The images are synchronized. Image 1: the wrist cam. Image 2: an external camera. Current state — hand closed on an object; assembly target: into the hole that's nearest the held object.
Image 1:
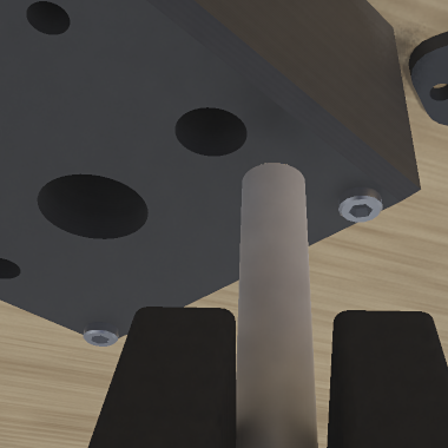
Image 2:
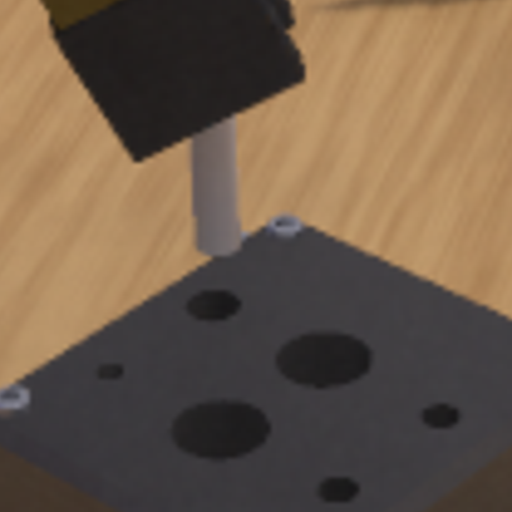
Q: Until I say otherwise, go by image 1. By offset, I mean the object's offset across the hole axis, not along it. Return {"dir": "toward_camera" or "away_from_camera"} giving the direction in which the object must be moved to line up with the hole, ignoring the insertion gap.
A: {"dir": "toward_camera"}
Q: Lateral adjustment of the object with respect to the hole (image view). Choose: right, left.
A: Left
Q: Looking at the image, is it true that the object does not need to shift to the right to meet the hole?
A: Yes
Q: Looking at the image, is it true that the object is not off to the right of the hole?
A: No
